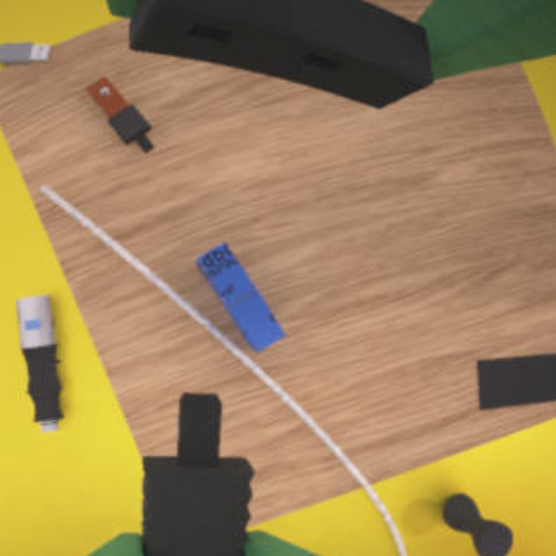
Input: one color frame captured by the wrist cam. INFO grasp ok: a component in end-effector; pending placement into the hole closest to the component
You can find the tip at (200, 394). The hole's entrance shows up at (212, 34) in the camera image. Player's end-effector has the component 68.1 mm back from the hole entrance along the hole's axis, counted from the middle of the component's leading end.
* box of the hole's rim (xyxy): [186, 24, 238, 44]
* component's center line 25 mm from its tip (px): (194, 526)
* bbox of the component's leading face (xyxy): [183, 392, 218, 396]
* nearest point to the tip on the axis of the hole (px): (212, 396)

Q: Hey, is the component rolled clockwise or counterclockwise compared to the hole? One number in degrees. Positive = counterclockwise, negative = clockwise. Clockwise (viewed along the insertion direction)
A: 14

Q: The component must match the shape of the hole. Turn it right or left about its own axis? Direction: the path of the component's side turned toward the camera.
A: right

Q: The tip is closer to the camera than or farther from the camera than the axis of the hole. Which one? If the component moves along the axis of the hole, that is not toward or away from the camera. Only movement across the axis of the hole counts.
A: farther

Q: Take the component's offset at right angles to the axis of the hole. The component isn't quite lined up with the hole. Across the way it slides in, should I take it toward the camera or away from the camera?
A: toward

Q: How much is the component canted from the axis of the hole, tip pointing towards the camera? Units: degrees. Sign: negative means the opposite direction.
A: 7

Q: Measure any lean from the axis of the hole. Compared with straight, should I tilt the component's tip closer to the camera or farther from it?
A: Farther from the camera.

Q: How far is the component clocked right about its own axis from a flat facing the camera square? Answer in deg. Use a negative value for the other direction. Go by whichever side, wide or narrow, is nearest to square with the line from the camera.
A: 7
